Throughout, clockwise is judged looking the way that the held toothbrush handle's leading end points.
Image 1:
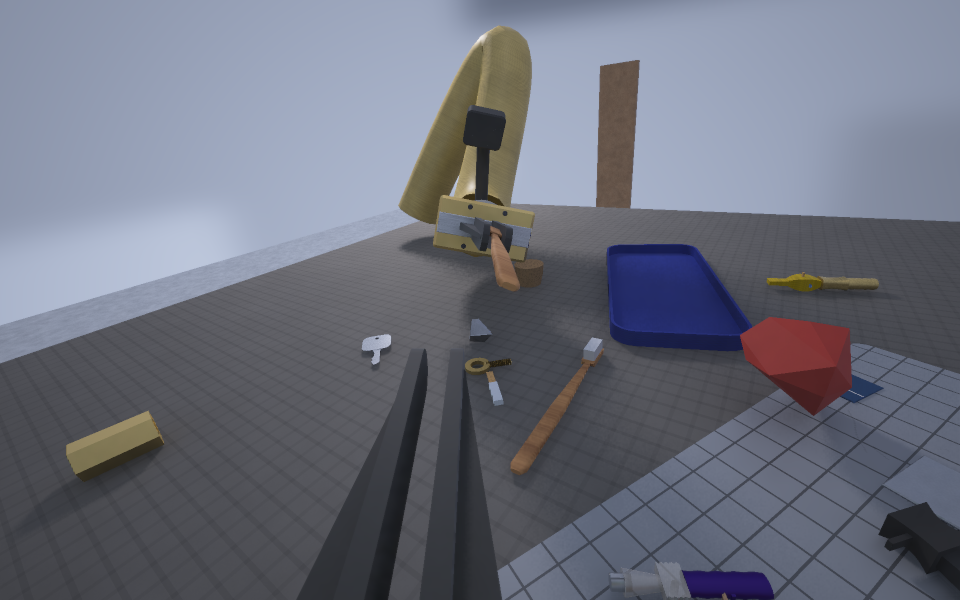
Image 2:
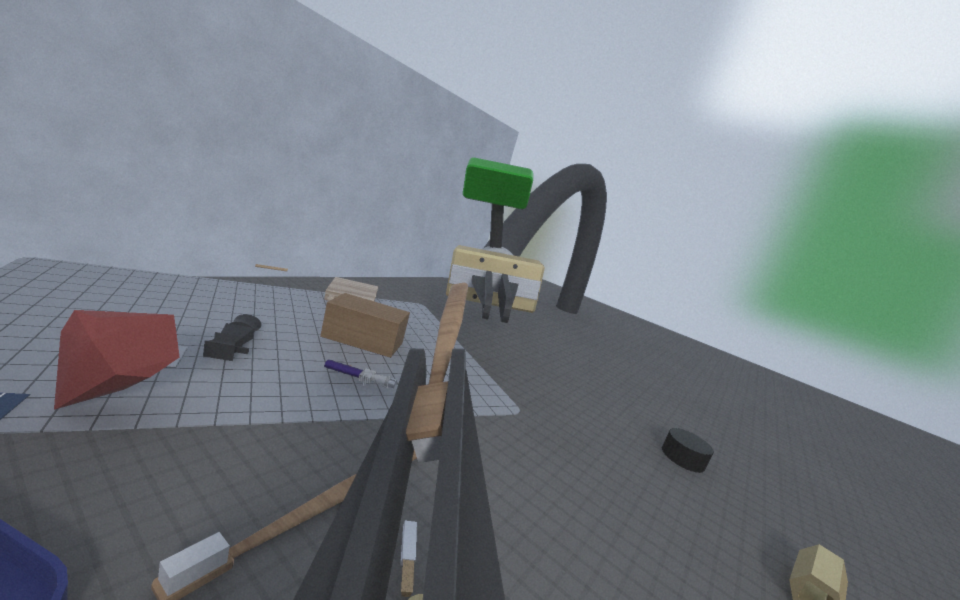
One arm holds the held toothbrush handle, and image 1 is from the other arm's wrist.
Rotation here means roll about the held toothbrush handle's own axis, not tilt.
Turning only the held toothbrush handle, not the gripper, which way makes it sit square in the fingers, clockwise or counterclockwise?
clockwise
